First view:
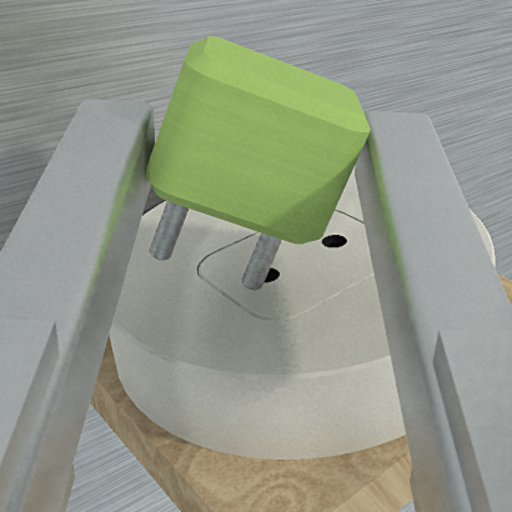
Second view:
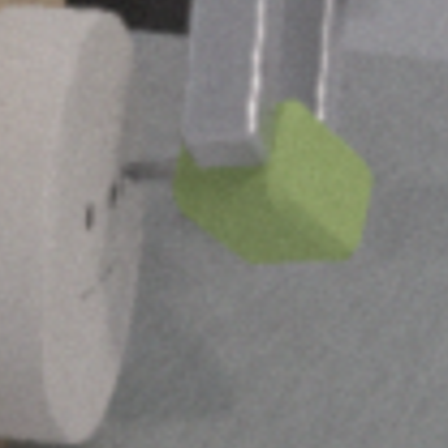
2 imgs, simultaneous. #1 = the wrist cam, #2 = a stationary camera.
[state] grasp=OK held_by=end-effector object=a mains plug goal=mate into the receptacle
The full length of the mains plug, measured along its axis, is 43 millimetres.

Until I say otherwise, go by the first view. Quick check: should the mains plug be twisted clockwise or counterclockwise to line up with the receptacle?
counterclockwise
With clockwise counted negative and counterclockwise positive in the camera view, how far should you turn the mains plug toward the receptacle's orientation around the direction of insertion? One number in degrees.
+37°
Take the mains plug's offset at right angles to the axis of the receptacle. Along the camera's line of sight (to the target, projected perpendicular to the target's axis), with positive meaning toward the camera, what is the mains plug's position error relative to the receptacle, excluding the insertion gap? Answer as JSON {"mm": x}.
{"mm": 10.7}
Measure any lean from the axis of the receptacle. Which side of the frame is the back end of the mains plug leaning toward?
Right
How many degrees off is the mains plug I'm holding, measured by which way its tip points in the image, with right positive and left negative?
-26°
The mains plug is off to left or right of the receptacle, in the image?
Left
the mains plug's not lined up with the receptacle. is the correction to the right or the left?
to the right
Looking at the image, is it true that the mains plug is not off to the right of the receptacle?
Yes
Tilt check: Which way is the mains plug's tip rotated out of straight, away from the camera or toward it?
The tip is rotated 2° toward the camera.
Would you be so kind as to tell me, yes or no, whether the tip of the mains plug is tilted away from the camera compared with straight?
No
